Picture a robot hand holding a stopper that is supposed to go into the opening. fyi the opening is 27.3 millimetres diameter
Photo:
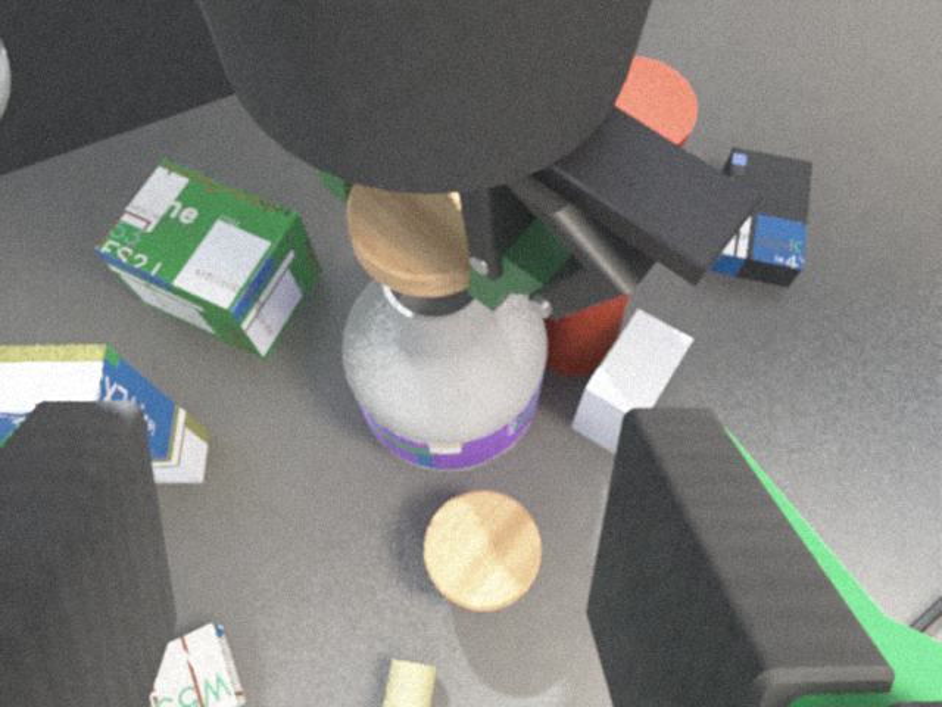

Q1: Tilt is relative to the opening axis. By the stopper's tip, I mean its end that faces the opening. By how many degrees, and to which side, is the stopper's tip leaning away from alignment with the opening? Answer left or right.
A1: 3 degrees, left

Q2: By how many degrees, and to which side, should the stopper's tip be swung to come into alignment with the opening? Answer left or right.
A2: 3 degrees, right

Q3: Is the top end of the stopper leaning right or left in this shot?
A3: Right.

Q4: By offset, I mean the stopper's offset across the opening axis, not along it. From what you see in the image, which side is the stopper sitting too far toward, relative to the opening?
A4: The left

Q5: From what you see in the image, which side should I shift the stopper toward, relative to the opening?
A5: The right

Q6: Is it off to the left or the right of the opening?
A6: left

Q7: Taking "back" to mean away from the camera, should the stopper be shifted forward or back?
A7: back

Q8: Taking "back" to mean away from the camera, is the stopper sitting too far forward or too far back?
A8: too far forward
